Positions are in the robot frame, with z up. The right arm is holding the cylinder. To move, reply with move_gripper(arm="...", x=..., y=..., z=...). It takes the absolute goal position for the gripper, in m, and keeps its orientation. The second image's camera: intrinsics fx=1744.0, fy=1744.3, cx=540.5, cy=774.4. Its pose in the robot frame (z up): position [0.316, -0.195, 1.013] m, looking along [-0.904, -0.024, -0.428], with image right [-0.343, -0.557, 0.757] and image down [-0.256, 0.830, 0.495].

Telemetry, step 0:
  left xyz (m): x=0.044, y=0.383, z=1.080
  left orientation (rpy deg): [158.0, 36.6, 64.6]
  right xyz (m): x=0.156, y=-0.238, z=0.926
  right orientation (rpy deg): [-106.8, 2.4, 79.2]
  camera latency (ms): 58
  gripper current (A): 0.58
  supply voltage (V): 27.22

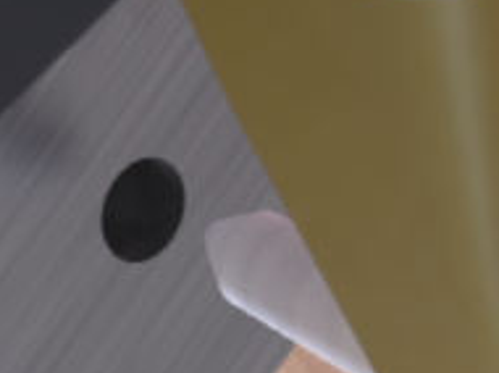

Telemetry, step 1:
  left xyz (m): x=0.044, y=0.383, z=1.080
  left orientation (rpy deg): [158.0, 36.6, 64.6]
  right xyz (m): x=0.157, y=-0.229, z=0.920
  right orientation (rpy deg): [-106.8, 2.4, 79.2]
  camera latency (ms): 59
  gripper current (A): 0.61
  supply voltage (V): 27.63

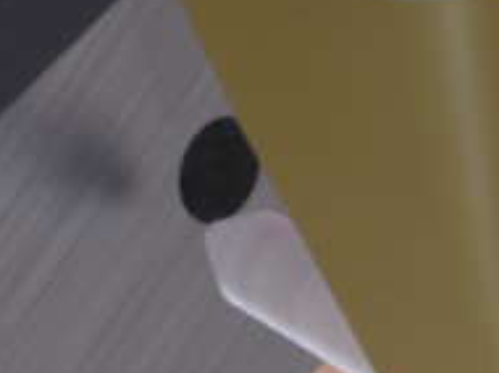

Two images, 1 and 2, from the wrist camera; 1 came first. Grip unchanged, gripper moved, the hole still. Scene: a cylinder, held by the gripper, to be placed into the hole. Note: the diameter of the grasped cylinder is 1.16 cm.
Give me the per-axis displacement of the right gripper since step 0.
x=0.001, y=0.009, z=-0.006

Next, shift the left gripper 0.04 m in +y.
move_gripper(arm="left", x=0.044, y=0.423, z=1.080)
